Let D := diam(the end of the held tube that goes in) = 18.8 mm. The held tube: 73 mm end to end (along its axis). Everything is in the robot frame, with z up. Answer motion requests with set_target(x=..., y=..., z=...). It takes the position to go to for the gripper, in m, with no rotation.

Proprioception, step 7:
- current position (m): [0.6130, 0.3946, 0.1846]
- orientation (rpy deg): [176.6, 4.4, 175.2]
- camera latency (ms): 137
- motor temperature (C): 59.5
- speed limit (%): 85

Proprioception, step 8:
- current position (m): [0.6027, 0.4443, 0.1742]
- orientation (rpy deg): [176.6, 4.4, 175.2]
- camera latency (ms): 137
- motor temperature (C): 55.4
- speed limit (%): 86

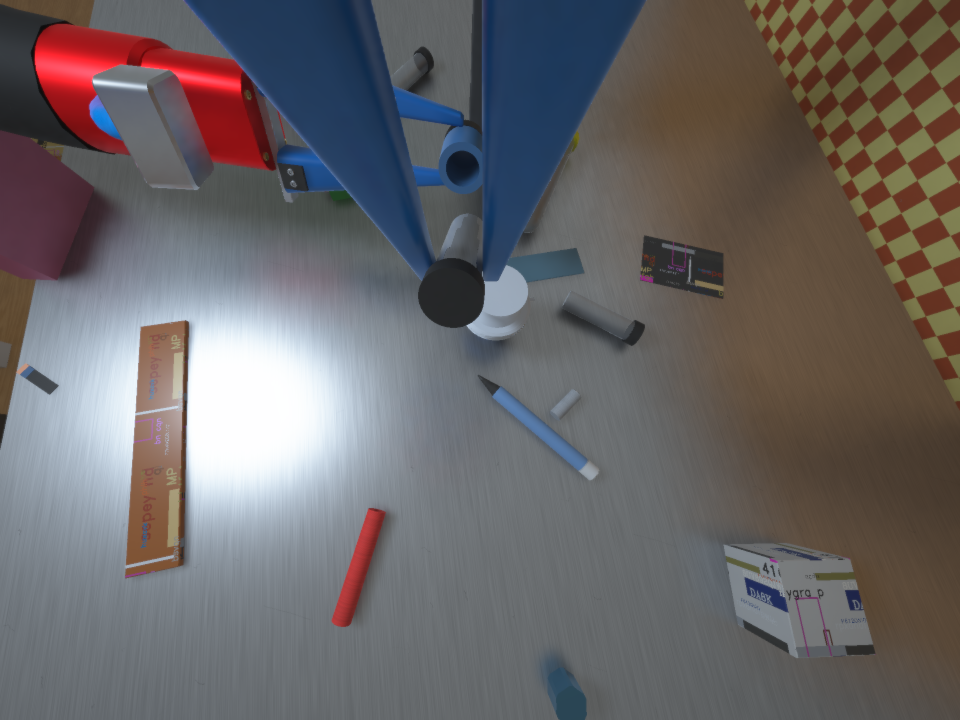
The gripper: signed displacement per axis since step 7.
[-0.0103, 0.0497, -0.0104]
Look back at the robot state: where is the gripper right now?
[0.6027, 0.4443, 0.1742]
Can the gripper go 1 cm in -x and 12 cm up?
set_target(x=0.5927, y=0.4443, z=0.2942)
